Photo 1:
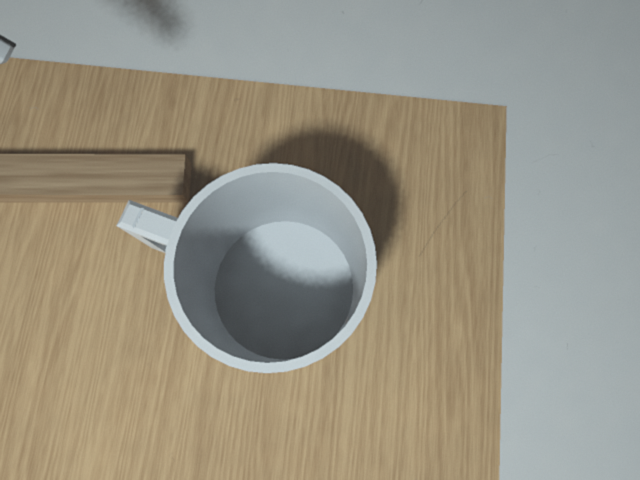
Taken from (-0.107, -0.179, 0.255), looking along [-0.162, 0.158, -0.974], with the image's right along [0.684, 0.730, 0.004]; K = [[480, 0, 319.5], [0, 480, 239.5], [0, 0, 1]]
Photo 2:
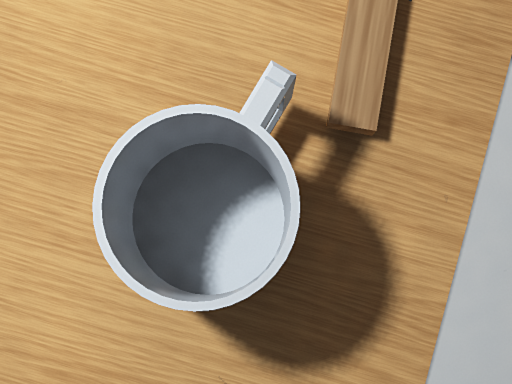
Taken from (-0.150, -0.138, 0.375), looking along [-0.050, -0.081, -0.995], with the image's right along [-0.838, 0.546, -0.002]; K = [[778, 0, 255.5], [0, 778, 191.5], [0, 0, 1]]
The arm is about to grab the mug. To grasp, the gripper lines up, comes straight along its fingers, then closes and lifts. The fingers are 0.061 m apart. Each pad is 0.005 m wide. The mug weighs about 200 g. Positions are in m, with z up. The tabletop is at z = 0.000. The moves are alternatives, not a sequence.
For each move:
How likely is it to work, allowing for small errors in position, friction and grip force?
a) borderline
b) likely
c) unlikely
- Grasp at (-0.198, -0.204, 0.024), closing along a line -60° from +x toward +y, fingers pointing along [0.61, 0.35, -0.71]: b
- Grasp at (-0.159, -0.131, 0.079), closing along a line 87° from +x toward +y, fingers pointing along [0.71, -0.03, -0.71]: a
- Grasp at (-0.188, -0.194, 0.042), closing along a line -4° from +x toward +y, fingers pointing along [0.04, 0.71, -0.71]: c
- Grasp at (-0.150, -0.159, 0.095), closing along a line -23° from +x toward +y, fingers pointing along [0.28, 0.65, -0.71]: c
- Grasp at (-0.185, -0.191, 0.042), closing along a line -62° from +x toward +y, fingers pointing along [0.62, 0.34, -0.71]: b
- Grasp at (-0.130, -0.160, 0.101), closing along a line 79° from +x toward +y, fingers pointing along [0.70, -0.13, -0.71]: c
